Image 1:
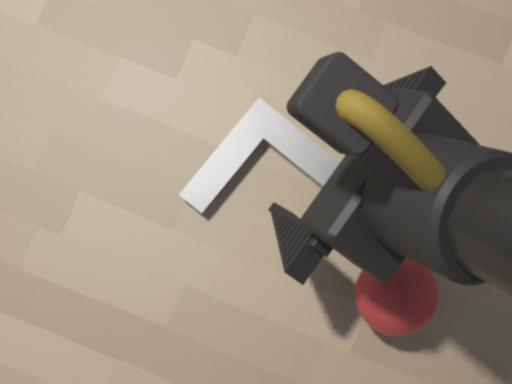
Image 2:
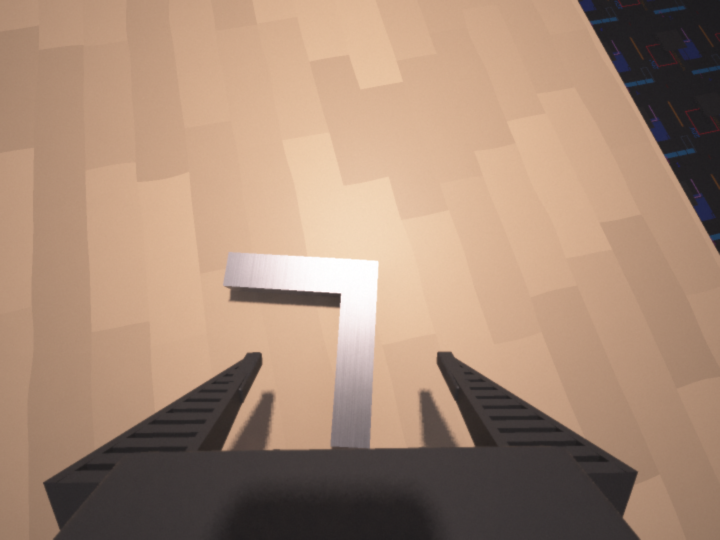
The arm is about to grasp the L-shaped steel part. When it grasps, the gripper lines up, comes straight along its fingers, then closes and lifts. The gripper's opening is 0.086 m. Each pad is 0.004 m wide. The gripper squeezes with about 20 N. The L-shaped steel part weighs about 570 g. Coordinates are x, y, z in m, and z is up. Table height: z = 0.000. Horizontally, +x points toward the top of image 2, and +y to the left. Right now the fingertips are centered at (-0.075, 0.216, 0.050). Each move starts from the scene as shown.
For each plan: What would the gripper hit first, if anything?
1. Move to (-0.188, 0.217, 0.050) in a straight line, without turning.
The ball
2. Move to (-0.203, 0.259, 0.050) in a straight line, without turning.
Nothing
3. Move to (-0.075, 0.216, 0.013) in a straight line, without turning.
Nothing
